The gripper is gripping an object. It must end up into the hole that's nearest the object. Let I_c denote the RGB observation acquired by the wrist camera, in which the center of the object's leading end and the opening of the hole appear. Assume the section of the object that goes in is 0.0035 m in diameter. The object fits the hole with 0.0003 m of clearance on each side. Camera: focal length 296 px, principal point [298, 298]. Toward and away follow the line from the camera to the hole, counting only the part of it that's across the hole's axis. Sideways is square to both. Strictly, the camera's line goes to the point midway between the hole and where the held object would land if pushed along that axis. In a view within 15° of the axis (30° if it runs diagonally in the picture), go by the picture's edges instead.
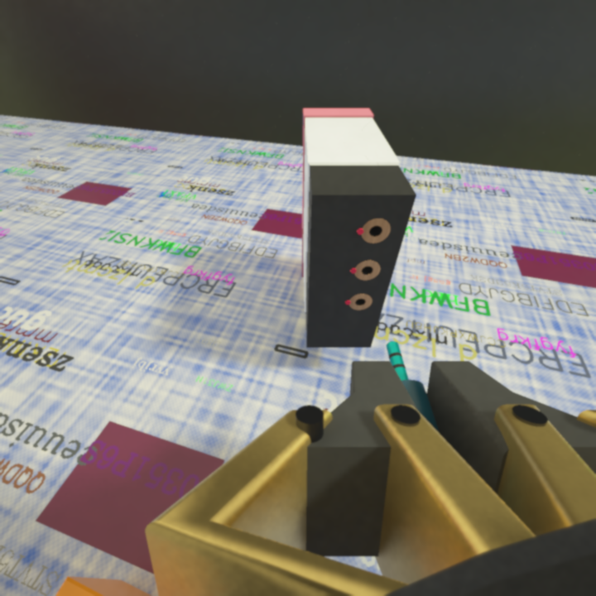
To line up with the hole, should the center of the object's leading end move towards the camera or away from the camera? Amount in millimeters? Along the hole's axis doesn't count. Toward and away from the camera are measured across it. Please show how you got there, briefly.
Tip at [391, 343], hole at [367, 270]
Gap along the axis ≈ 30.7 mm
Pushed straight in, it lands at [372, 272]
Its miss has a component of 3.8 px away from the camera
Scale that way ≈ 2.09 px/mm
Offset = 3.8 / 2.09 = 1.8 mm
Answer: towards, 1.8 mm
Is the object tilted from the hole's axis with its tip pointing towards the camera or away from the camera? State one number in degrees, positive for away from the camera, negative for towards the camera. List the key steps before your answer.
If it were straight, the object would be seen about 56° from end-on
It's seen about 56° from end-on
Its back end leans 56 - 56 = 0°
Answer: 0
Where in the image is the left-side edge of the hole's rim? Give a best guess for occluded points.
[361, 272]
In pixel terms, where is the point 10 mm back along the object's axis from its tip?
[400, 375]
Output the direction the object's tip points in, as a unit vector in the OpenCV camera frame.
[0.00, -0.71, 0.70]
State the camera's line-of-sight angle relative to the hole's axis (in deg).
42°
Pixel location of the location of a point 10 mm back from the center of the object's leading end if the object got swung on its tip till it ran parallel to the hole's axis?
[400, 375]
